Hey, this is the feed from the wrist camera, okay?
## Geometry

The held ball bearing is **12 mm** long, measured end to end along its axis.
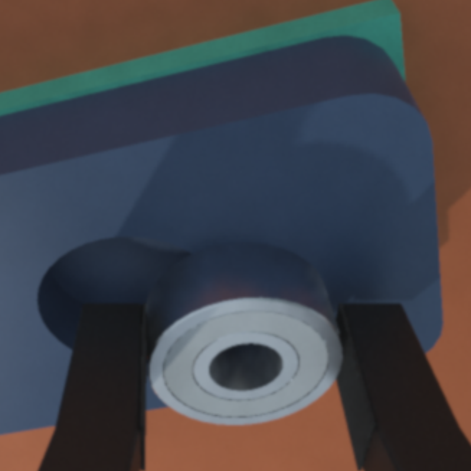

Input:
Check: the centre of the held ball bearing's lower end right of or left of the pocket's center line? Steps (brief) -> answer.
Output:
Leading end at (236, 310), pocket at (130, 305)
Gap along the axis ≈ 0.8 mm
Pushed straight in, it lands at (235, 306)
Its miss has a component of 105.6 px right
Scale that way ≈ 5.73 px/mm
Offset = 105.6 / 5.73 = 18.4 mm
Answer: Right

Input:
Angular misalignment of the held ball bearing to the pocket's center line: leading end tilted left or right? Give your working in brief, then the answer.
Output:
Leading end at (236, 310)
10 mm back along its center line: (243, 356)
If it were straight, that would be at (241, 356)
The difference has a component of 2.4 px right
At about 6.16 px/mm, that's 2.4 / 6.16 = 0.4 mm
Its tail end leans asin(0.4 / 10) = 2° that way, so its leading end points left
Answer: Left

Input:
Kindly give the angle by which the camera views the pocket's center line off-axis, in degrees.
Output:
47°

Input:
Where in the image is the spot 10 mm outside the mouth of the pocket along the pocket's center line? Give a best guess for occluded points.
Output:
(128, 351)

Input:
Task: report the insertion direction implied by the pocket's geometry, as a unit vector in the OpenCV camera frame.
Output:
[0.00, -0.59, 0.80]

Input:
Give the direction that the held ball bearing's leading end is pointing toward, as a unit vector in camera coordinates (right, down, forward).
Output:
[-0.04, -0.59, 0.80]
